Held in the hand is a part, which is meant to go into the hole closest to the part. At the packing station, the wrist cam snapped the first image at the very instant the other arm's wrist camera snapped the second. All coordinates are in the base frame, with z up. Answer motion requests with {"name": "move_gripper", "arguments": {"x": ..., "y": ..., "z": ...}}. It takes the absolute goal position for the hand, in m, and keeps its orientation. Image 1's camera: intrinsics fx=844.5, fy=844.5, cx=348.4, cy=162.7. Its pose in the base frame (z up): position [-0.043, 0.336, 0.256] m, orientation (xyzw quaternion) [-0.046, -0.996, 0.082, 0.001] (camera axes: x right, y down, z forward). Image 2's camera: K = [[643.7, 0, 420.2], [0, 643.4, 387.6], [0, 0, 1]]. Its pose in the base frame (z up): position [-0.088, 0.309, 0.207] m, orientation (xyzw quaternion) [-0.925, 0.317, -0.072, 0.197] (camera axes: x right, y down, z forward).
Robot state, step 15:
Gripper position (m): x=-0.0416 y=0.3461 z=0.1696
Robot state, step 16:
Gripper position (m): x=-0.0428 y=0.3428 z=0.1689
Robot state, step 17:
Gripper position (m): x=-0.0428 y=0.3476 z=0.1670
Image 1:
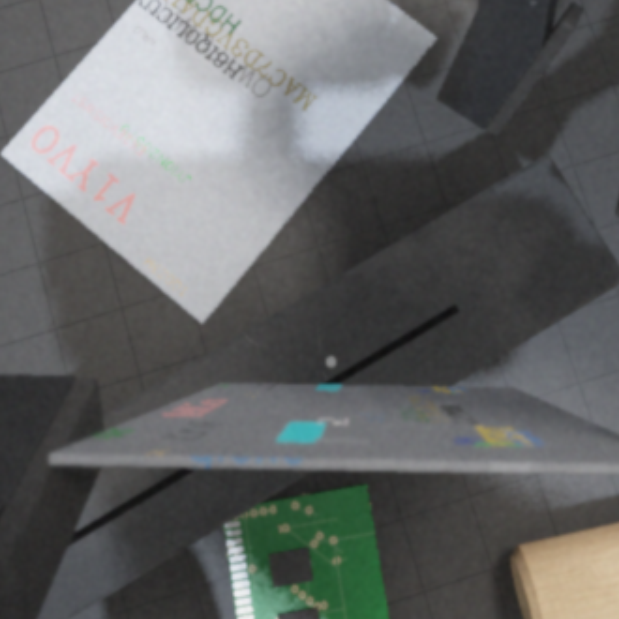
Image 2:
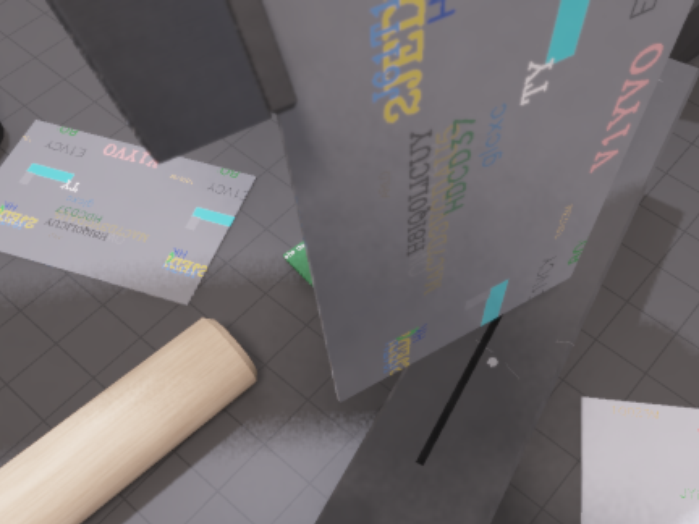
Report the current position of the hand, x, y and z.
x=-0.0428 y=0.3476 z=0.1670
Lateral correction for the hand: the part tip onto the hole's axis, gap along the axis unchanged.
{"name": "move_gripper", "arguments": {"x": -0.0378, "y": 0.3465, "z": 0.1670}}
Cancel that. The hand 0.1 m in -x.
{"name": "move_gripper", "arguments": {"x": -0.1428, "y": 0.3476, "z": 0.1670}}
